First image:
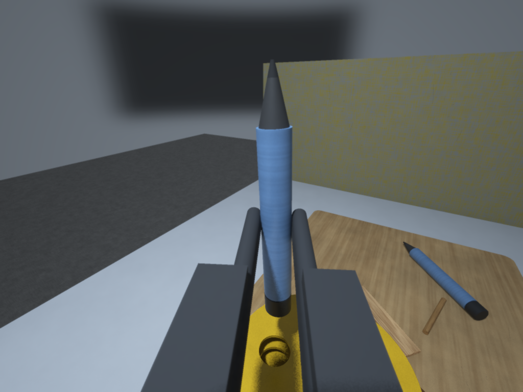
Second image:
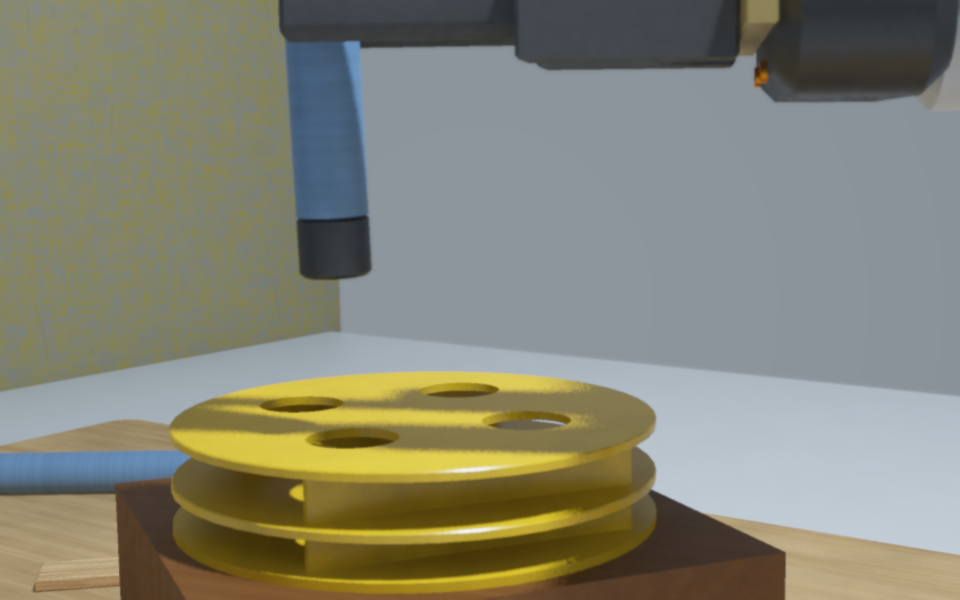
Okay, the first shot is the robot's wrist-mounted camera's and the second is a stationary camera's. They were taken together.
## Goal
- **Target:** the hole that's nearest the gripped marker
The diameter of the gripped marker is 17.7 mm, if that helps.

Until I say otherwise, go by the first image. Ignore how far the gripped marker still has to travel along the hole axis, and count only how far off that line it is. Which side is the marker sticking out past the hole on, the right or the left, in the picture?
right
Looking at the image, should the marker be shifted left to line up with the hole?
Yes
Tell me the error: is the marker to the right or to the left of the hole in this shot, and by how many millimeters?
To the right, 1 millimeter
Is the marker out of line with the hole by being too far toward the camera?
No
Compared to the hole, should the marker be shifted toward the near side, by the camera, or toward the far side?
Toward the near side, 4 mm.
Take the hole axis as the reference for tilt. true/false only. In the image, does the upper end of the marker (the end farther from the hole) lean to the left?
true
